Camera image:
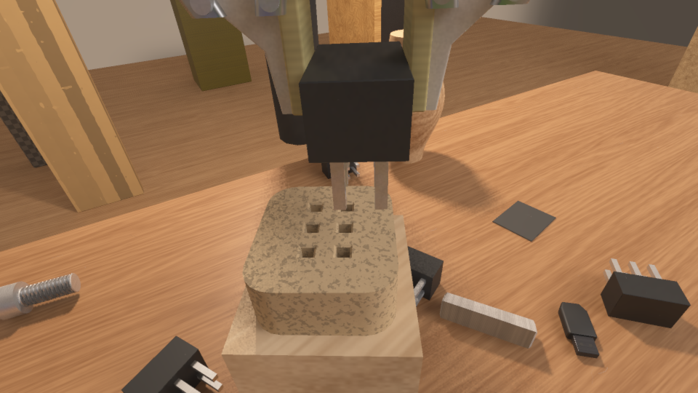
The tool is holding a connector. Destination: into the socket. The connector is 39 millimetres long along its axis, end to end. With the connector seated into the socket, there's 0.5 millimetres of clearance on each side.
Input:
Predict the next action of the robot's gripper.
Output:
Move the connector 12.2 mm left and 1.5 mm away from the camera. Then push it straight in.
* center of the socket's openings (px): (327, 227)
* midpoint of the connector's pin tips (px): (361, 183)
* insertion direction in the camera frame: [0.04, 0.81, 0.58]
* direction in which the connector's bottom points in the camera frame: [0.04, 0.81, 0.58]
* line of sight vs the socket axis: 50 deg
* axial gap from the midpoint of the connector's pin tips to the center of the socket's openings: 18.7 mm
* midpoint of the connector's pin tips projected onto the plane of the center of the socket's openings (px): (362, 227)
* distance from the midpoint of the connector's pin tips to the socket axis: 12.3 mm
